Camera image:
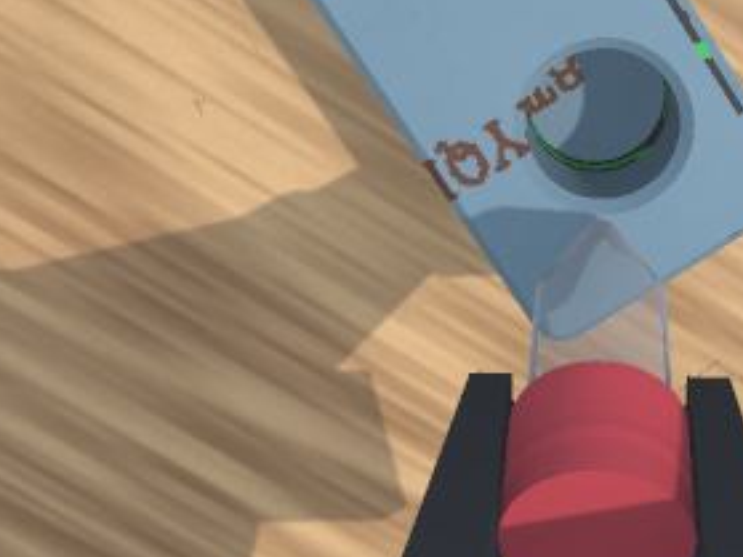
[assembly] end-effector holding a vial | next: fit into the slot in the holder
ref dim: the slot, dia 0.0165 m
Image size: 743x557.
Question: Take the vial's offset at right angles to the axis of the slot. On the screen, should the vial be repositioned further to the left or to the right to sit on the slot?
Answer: It should be repositioned further to the right.
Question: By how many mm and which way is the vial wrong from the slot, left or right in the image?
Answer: 3 mm left
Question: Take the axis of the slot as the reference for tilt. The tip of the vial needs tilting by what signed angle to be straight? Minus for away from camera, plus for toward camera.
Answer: -18.0°
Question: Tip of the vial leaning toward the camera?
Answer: Yes
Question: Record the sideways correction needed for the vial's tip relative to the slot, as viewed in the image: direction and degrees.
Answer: Left, 7.5°
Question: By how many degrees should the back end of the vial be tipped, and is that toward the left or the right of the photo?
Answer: 7.5°, toward the right.
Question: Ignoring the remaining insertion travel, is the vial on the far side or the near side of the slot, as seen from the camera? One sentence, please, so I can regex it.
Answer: It is on the far side.
